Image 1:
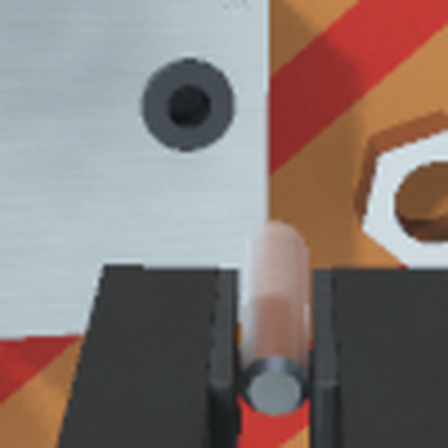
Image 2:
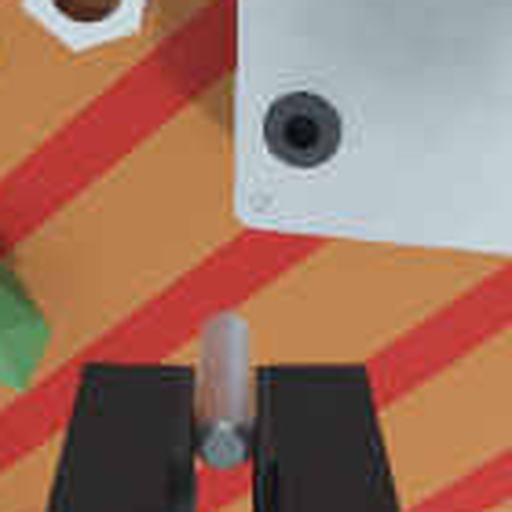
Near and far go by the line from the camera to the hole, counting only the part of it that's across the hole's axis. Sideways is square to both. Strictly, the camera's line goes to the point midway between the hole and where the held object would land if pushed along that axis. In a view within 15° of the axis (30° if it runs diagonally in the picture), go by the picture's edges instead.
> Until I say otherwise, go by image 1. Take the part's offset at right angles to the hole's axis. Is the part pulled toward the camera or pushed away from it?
pulled
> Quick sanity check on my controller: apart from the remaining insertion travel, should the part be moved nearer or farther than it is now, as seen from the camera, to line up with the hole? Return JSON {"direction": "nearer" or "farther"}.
{"direction": "farther"}
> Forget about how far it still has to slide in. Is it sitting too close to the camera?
Yes
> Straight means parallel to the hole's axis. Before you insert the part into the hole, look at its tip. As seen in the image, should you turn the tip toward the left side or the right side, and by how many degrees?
The left side, 13 degrees
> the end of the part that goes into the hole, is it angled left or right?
right
